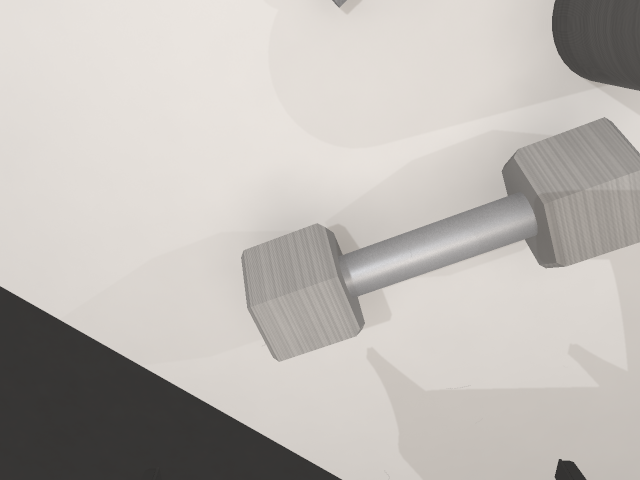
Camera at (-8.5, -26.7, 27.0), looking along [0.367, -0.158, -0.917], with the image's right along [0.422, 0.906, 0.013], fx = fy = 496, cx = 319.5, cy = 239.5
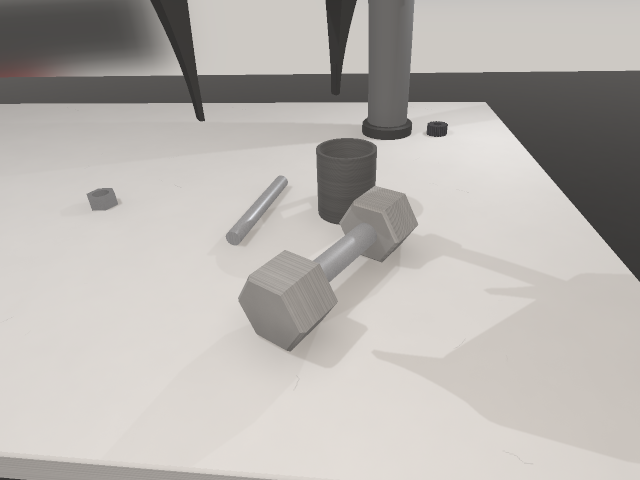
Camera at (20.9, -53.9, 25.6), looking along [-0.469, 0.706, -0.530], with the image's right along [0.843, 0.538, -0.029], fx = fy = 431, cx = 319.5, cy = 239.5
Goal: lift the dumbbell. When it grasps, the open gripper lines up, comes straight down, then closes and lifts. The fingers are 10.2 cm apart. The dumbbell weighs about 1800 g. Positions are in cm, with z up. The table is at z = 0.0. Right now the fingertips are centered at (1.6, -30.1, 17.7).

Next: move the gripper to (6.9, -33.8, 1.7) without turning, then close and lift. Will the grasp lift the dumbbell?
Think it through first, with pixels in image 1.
Open fingertips: (230, 331) and (398, 328)
Their height above the table: 1.7 cm
Way in: clear.
The fingers overlap it by 3.0 cm from their tips.
They meet a corner or a slope.
That's too steep for friction to hold.
Answer: No.

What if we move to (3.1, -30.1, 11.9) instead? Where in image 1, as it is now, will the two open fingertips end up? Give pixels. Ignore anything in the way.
(226, 372) and (496, 367)
